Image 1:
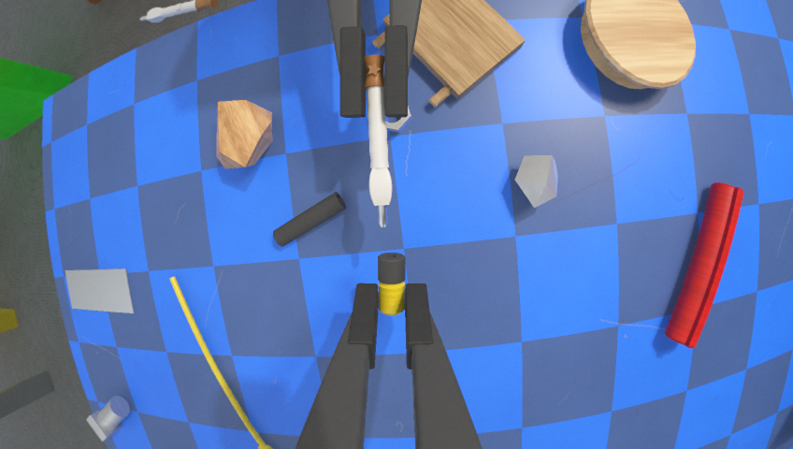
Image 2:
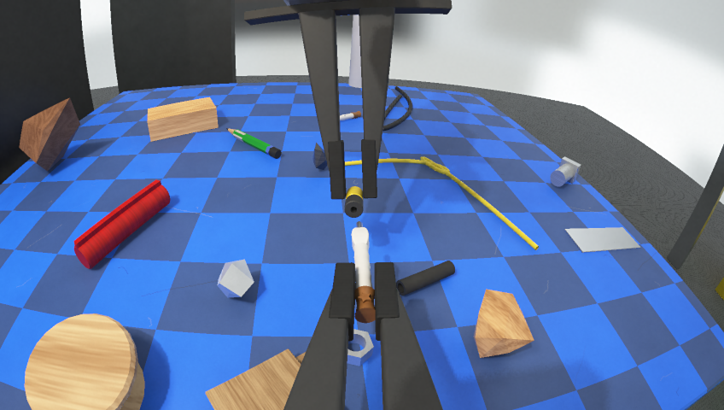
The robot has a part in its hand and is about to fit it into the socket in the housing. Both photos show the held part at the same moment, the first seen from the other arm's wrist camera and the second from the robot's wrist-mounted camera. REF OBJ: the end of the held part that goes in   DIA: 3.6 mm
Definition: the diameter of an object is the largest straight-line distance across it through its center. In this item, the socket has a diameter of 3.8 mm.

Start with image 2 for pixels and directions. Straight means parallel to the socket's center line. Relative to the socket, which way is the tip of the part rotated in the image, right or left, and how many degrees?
Left, 3.8 degrees

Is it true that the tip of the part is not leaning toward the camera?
No

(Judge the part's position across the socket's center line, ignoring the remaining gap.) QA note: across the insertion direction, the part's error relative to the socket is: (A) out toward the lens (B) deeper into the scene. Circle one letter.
B

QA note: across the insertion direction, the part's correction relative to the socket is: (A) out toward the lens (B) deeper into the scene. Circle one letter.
A

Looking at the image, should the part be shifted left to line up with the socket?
Yes

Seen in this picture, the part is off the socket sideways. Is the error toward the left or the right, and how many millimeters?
Toward the right, 3.4 mm

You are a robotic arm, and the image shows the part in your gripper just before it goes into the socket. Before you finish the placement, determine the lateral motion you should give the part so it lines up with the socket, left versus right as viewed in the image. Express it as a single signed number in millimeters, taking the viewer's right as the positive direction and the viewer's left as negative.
-3.4 mm
